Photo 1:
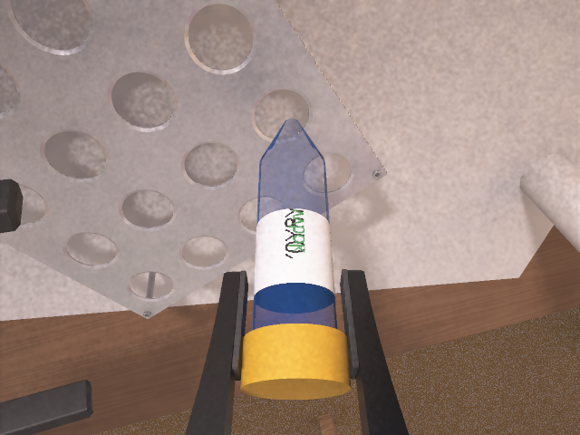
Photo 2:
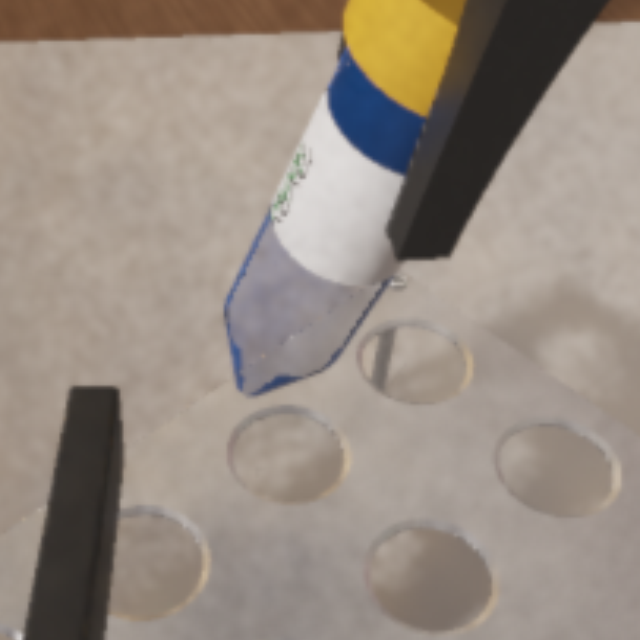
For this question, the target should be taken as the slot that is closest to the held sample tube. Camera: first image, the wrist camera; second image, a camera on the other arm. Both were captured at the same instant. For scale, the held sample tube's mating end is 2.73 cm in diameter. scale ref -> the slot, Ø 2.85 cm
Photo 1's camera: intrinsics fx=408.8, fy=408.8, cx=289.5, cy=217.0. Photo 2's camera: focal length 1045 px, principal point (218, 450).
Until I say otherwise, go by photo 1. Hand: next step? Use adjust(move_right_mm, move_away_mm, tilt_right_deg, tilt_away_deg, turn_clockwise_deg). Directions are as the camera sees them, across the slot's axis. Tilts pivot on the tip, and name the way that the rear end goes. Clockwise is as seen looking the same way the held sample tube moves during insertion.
adjust(-3.2, 10.3, 12, -13, 0)
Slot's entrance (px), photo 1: (282, 116)
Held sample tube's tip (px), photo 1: (291, 124)
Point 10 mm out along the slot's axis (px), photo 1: (285, 126)
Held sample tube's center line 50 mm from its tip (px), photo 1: (293, 217)
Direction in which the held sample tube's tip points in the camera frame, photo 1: [-0.01, -0.84, 0.55]
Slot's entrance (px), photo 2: (288, 453)
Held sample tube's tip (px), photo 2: (249, 385)
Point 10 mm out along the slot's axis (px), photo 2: (291, 429)
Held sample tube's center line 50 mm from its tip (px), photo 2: (329, 245)
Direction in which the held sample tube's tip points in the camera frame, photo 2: [-0.28, 0.49, 0.83]
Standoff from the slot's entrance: 28.0 mm
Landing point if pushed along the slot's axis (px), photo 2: (246, 456)
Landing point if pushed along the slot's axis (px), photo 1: (282, 96)
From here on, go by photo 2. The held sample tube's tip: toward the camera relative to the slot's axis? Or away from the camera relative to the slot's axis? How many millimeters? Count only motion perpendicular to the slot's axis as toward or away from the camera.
Toward, 2.0 mm
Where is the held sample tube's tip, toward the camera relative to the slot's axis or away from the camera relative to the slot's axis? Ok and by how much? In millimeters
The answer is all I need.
Toward, 2.0 mm
